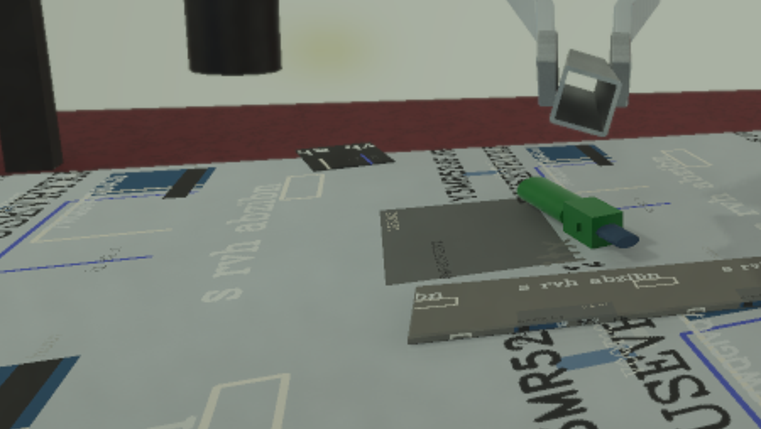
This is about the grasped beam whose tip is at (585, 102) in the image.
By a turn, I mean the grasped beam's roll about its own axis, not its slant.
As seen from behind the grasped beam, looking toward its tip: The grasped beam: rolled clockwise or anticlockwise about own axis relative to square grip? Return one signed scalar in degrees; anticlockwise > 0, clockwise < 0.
15.7
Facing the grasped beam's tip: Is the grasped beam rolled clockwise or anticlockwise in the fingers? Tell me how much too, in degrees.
15.7 degrees clockwise
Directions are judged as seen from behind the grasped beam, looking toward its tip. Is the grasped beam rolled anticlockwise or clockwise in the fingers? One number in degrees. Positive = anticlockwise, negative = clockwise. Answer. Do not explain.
15.7
